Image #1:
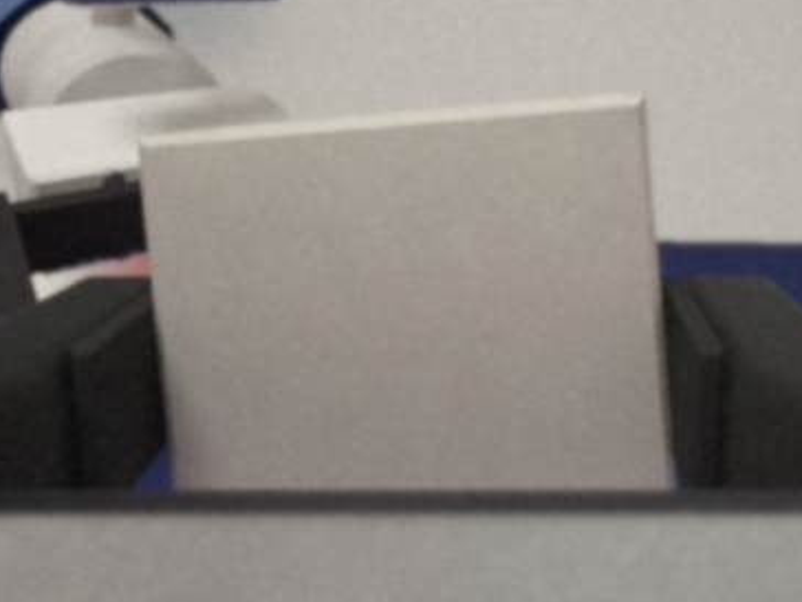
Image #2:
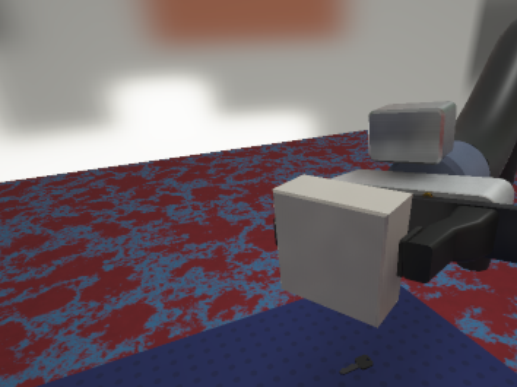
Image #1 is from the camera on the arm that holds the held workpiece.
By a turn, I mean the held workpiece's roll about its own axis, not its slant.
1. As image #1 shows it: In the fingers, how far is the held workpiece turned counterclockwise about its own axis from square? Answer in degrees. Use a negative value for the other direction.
+5
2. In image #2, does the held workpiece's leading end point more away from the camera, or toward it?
Toward
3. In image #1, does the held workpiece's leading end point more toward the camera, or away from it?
Away
